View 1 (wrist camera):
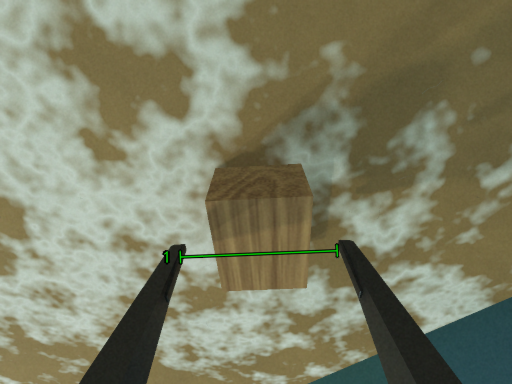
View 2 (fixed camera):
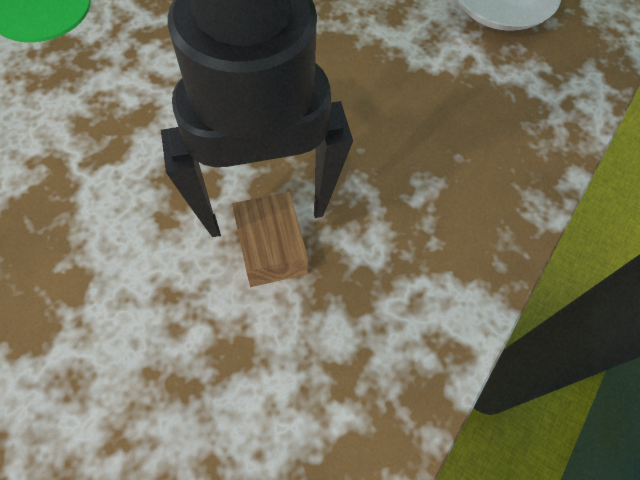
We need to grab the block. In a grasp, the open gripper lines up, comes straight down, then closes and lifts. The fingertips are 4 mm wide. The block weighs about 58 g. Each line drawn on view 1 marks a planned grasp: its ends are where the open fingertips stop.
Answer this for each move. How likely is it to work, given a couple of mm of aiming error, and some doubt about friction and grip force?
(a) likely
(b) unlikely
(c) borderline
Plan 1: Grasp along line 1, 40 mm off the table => b
